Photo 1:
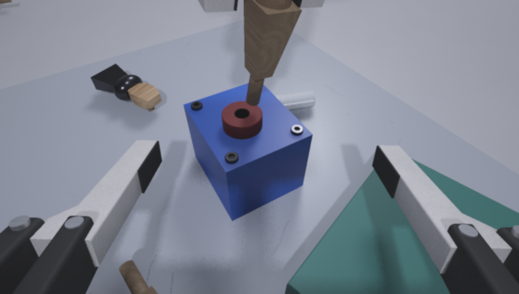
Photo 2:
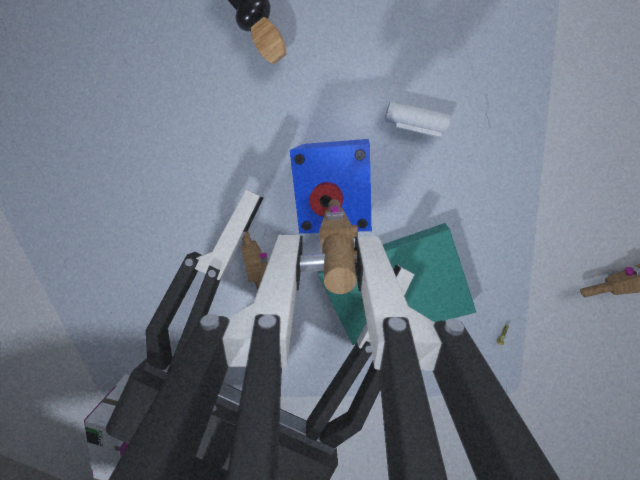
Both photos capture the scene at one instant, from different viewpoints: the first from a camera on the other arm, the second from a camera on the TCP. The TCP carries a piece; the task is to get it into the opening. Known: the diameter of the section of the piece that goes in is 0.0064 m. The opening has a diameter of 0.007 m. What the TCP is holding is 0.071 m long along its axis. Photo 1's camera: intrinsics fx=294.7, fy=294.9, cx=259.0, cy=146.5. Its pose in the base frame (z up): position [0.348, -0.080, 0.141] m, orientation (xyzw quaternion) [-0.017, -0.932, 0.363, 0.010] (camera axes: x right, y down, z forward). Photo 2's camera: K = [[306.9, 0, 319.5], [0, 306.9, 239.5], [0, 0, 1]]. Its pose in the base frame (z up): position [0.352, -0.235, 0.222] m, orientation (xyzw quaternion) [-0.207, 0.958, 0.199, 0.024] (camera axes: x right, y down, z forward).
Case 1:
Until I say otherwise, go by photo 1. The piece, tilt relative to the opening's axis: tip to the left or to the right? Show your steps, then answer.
Tip at (252, 101)
30 mm back along its center line: (263, 43)
If it were straight, that would be at (251, 39)
The difference has a component of 12.2 px to the right
At about 2.6 px/mm, that's 12.2 / 2.6 = 4.7 mm
Its rear end leans asin(4.7 / 30) = 9° that way, so its tip points to the left
Answer: Left
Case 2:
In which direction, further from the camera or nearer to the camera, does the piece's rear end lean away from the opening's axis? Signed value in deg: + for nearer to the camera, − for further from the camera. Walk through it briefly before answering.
Tip at (252, 101)
30 mm back along its center line: (263, 43)
If it were straight, that would be at (251, 39)
The difference has a component of 2.7 px nearer to the camera
At about 1.29 px/mm, that's 2.7 / 1.29 = 2.1 mm
Its rear end leans asin(2.1 / 30) = 4° that way, so its tip points further from the camera
Answer: +4
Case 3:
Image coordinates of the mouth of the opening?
(241, 113)
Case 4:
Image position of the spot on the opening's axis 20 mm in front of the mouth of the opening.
(240, 77)
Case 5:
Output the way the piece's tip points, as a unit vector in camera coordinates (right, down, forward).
[-0.17, 0.62, 0.77]
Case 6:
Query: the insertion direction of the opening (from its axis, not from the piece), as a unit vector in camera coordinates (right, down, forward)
[-0.01, 0.68, 0.74]
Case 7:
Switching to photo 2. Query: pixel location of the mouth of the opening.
(325, 201)
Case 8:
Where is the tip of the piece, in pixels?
(334, 204)
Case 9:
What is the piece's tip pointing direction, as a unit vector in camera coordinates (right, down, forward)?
[0.01, -0.49, 0.87]
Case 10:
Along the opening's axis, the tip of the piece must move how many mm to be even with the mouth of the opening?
5.5 mm
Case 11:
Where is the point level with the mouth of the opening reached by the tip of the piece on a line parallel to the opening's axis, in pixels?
(334, 202)
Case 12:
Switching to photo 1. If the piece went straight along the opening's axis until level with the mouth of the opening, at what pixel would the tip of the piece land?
(252, 110)
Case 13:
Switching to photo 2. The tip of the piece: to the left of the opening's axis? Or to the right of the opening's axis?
Right
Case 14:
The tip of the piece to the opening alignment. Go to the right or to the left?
Left
